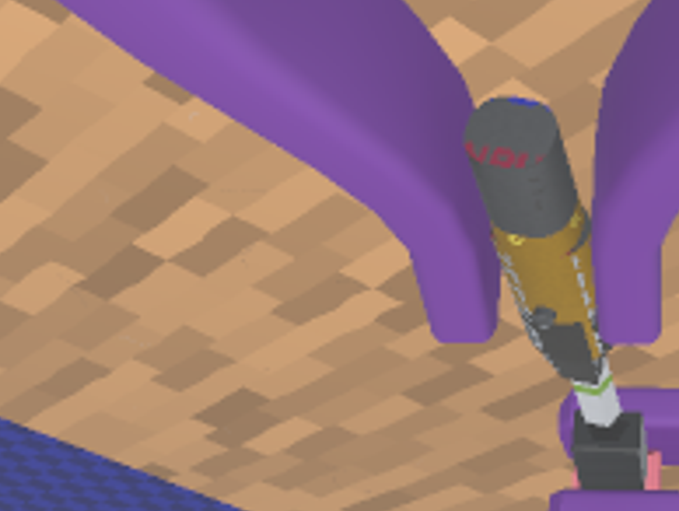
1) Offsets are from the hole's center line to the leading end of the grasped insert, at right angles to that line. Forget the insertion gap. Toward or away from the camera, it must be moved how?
Away from the camera
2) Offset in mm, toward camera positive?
2 mm
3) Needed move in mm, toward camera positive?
-2 mm
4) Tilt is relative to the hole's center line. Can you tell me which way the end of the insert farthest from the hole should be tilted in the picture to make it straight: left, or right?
Right
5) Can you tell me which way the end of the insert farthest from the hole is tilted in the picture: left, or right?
Left
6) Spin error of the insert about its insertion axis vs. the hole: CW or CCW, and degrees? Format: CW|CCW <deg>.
CW 12
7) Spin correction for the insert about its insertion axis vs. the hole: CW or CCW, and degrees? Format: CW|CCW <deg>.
CCW 12
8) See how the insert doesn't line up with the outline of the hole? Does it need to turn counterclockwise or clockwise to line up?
counterclockwise
